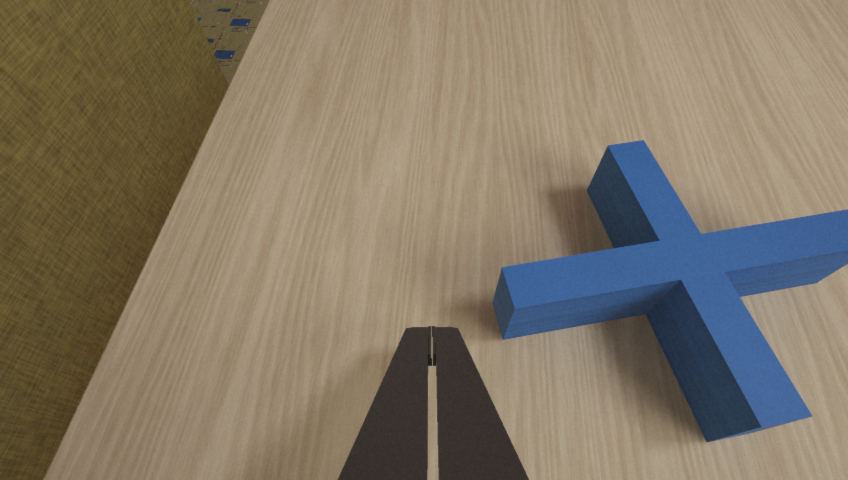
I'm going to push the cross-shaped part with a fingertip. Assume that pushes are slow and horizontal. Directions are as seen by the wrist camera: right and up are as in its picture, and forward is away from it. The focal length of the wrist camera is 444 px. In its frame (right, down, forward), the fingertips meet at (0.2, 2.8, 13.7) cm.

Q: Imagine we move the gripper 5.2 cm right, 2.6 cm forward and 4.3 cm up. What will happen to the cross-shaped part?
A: It slides, and turns clockwise by about 25° (seen from above).

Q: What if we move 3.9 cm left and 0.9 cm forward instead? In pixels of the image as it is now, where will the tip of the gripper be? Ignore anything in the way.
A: (311, 325)
